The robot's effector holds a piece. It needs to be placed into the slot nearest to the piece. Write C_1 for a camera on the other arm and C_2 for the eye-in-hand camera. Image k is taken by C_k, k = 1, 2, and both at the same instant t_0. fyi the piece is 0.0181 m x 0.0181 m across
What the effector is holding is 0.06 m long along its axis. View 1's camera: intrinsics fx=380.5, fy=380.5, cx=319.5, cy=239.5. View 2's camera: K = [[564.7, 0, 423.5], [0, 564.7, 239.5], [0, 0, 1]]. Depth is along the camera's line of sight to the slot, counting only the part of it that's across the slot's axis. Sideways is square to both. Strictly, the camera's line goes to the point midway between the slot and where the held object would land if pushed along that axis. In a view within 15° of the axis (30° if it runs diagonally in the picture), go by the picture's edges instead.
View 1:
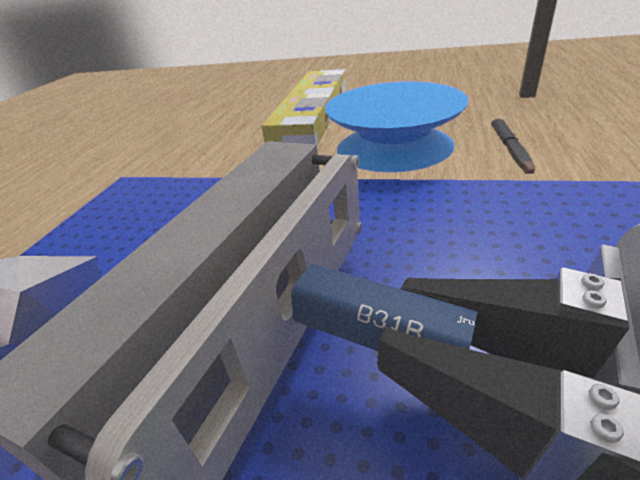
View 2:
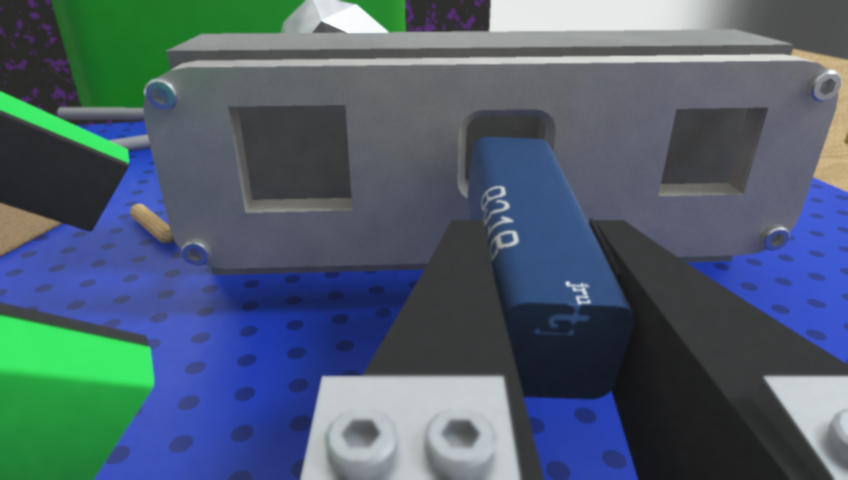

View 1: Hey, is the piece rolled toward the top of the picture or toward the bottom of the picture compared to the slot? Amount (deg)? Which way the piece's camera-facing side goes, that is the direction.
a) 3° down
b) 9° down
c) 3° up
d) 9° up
c

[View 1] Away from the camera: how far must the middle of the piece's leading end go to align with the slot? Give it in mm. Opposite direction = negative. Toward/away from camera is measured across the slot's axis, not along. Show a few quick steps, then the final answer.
View 1: tip at x=303, y=292, slot at x=293, y=284
View 2: tip at x=508, y=174, slot at x=505, y=157
Let g be the gap along the axis, d the offset away from view 1's camera, and s the offset downward in view 1
s ≈ 1.8 mm
In view 1 it looks 4.5 mm out along the axis: 0.91 g + 0.41 d = 4.5
In view 2 it looks 3.8 mm out along the axis: 0.38 g + 0.91 d + 0.19 s = 3.8
Solving: g = 4.0 mm, d = 2.1 mm
Answer: -2.1

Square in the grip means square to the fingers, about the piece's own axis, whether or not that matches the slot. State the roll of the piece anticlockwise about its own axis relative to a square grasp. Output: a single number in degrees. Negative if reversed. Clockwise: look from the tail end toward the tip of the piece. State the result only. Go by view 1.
-3

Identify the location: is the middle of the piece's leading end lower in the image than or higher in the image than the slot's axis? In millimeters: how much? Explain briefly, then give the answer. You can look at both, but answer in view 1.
Tip at x=303, y=292, slot at x=293, y=284
Gap along the axis ≈ 4.0 mm
Pushed straight in, it lands at x=294, y=289
Its miss has a component of 4.9 px toward the bottom of the picture
Scale that way ≈ 2.63 px/mm
Offset = 4.9 / 2.63 = 1.9 mm
Answer: 1.9 mm lower

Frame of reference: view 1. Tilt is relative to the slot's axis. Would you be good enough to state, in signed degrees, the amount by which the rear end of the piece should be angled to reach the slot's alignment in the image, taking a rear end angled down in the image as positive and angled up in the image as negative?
-5°

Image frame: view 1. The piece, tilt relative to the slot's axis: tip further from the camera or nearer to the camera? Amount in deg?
1° nearer
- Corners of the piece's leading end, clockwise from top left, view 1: x=313, y=260, x=314, y=294, x=293, y=324, x=290, y=289
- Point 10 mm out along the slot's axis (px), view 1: x=317, y=290
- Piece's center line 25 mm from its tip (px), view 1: x=365, y=312
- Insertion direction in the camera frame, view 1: [-0.91, -0.16, 0.37]
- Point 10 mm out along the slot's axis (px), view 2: x=513, y=172
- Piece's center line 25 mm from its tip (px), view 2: x=524, y=228
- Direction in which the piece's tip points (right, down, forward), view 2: [0.00, -0.53, 0.85]
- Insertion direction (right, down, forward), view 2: [-0.05, -0.46, 0.88]
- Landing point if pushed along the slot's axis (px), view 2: x=505, y=168
